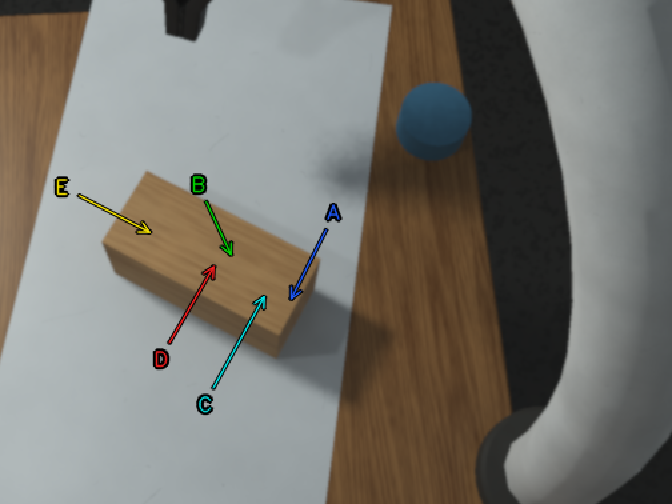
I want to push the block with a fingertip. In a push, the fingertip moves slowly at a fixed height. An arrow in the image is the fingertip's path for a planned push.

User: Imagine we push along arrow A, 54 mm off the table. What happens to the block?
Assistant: It slides, and turns clockwise by about 25° (seen from above).
